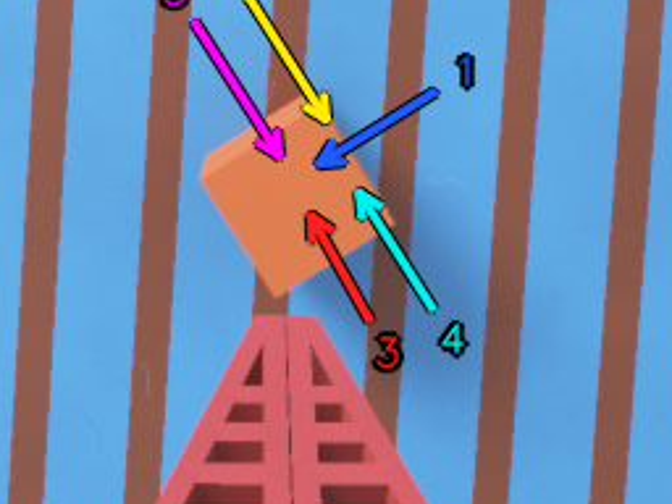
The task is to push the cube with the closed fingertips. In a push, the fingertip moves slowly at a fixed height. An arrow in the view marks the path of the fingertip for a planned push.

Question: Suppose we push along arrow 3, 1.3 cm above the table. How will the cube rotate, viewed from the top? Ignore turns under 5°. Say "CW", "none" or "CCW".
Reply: none
